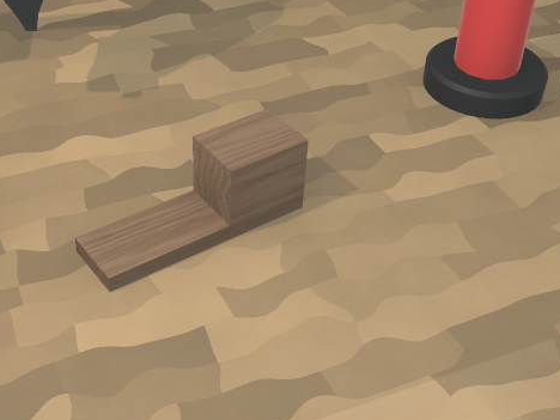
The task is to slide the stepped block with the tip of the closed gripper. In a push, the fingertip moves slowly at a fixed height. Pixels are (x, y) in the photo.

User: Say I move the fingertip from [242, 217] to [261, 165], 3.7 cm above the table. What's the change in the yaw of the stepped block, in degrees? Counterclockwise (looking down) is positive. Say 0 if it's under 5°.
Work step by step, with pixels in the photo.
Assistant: In the photo, it goes mostly up.
The center of mass is at [227, 188]. Projected to the push's height, it's at [227, 167].
The push's line passes right of the center of mass.
Pushing up, right of the center of mass, turns it counterclockwise.
Answer: 21
